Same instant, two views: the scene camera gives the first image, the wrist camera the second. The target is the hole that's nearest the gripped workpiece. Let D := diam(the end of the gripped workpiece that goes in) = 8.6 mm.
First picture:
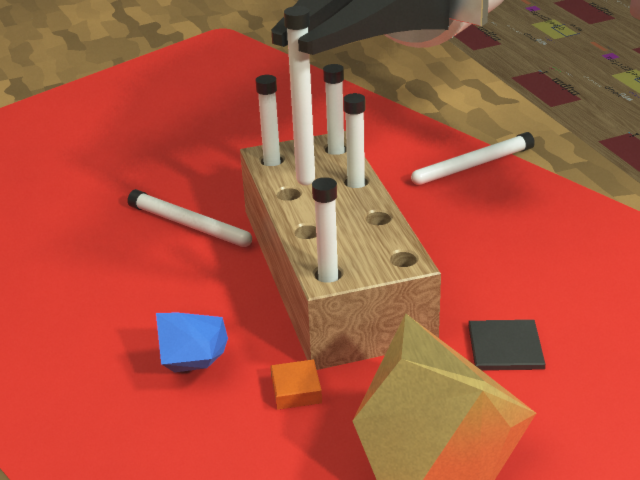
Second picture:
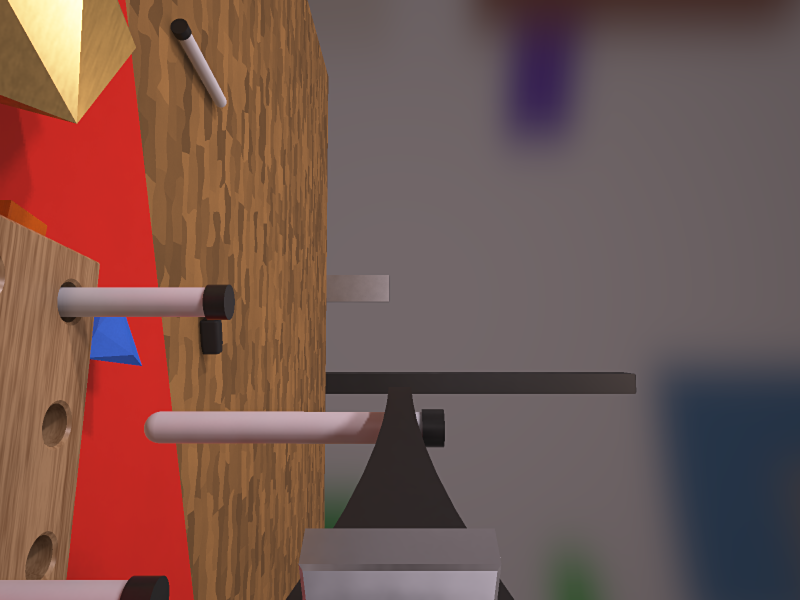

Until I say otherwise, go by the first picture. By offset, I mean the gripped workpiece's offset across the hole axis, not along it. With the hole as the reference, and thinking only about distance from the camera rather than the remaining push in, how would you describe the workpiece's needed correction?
Closer to the camera
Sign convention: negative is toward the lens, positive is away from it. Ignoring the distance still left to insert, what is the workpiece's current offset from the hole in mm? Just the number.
1
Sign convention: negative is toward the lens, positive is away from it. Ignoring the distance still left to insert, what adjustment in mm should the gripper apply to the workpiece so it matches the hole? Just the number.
-1
